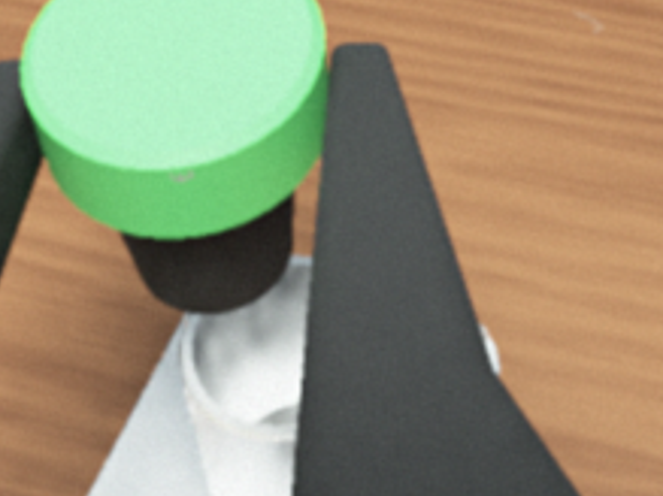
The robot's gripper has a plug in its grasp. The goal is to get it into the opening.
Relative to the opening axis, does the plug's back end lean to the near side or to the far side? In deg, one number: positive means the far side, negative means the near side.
0
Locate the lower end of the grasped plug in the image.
(215, 246)
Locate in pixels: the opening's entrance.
(283, 341)
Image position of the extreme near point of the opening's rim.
(299, 423)
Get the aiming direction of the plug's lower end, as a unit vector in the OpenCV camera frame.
[0.05, 0.72, 0.69]
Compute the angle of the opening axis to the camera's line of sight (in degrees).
32 degrees
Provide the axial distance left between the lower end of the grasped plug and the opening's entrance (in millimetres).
19.7 mm
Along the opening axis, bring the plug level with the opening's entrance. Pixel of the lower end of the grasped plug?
(236, 349)
